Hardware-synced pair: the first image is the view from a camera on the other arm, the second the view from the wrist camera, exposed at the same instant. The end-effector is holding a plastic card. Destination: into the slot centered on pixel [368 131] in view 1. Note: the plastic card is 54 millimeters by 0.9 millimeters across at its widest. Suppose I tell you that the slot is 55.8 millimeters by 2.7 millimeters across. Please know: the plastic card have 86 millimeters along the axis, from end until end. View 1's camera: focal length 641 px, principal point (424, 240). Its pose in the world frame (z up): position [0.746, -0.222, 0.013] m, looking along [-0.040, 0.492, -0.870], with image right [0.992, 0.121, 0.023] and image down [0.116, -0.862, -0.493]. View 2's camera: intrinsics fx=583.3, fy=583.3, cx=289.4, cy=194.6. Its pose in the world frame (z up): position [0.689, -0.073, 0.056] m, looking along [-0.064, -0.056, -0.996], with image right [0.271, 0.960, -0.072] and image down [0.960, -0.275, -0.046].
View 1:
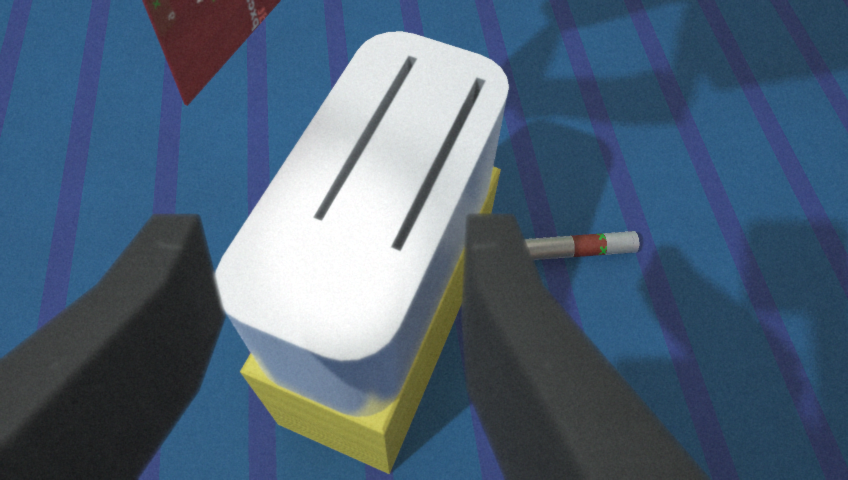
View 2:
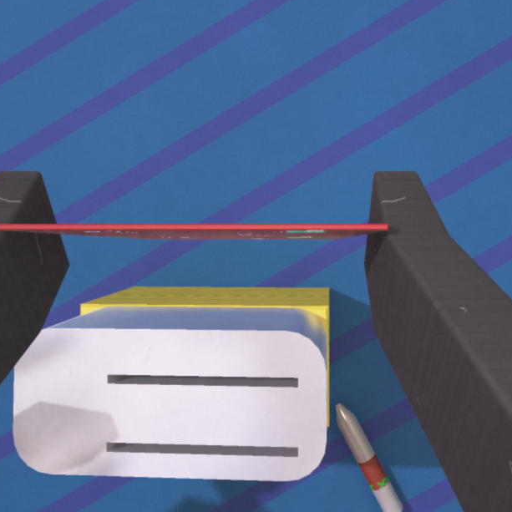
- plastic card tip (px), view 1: (245, 39)
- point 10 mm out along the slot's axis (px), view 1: (366, 104)
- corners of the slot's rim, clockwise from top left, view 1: (408, 55), (417, 58), (322, 222), (311, 218)
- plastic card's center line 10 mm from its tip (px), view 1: (236, 6)
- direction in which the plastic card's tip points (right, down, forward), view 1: [-0.01, 0.56, 0.83]
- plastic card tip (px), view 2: (242, 237)
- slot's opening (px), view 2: (201, 380)
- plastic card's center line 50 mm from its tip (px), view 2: (222, 233)
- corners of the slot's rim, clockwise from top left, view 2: (107, 374), (297, 377), (298, 387), (107, 383)
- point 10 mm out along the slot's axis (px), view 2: (193, 390)
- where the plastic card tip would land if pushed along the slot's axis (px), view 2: (244, 237)
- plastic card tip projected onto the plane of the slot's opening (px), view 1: (248, 49)
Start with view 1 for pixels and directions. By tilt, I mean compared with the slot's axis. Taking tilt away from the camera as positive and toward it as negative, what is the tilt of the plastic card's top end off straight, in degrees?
+5°
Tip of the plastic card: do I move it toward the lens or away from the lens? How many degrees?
Away from the lens, 5°
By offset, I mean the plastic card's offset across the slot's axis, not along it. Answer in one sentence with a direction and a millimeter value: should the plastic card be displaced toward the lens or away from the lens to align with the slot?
It should be displaced 34 mm toward the lens.
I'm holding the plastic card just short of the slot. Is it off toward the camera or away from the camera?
It's off away from the camera.
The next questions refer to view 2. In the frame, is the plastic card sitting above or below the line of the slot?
Above
